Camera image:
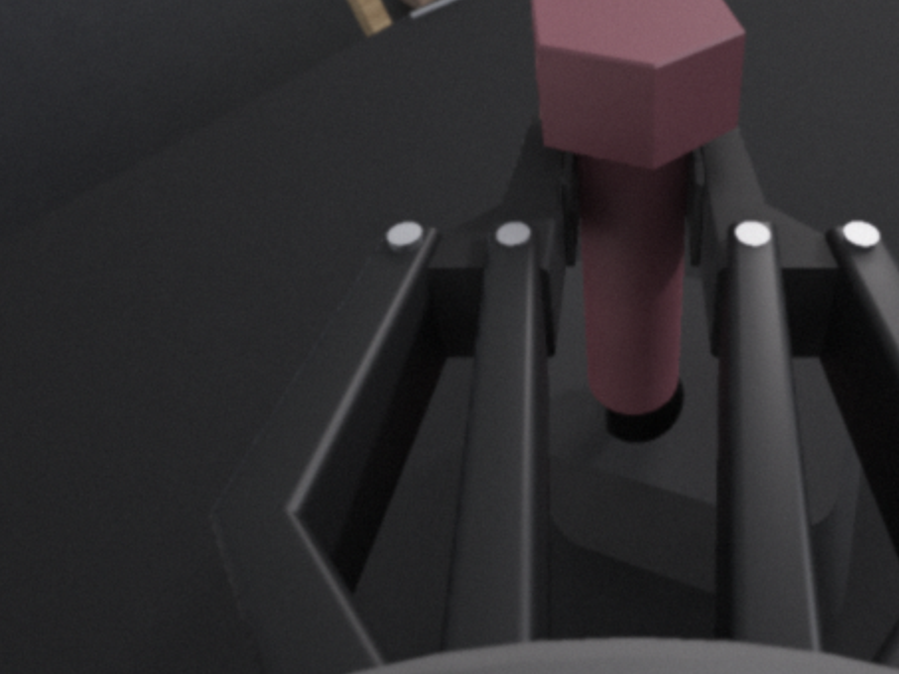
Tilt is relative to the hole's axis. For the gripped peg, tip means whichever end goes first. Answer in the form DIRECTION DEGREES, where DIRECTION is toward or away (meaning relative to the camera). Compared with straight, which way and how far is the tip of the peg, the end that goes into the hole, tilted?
toward 4.0
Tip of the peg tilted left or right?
Left
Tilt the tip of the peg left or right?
Right
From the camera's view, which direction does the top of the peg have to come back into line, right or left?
Left
